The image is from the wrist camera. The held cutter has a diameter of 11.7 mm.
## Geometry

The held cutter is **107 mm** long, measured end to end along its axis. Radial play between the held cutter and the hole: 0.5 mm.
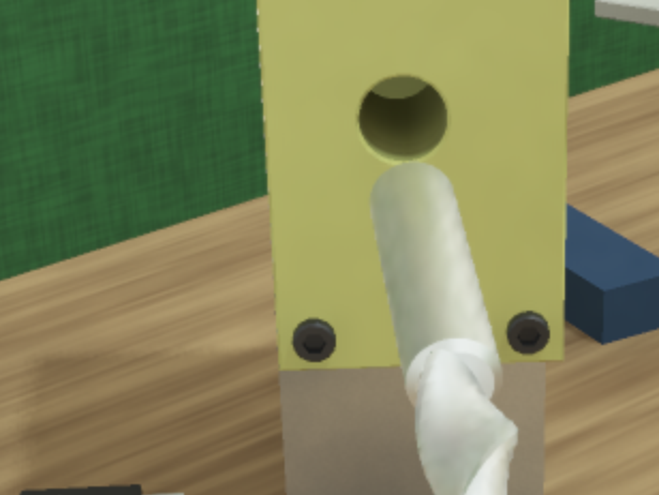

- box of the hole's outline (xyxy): [358, 77, 447, 162]
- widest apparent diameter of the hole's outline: 89 px
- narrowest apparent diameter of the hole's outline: 85 px
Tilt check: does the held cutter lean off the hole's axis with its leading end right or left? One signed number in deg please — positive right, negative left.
-3
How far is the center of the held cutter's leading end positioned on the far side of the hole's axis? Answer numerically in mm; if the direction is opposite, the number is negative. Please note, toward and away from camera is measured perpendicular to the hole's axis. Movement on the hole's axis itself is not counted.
5.5
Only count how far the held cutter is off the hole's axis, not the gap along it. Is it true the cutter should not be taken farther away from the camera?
Yes
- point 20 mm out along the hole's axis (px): (409, 172)
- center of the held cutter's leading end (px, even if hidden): (411, 197)
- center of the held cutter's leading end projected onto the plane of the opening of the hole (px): (406, 157)
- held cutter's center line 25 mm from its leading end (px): (432, 288)
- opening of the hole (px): (403, 120)
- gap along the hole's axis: 14.8 mm
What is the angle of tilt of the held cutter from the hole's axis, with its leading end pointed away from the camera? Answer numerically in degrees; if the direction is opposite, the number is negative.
-6
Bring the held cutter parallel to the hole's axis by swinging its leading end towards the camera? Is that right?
no
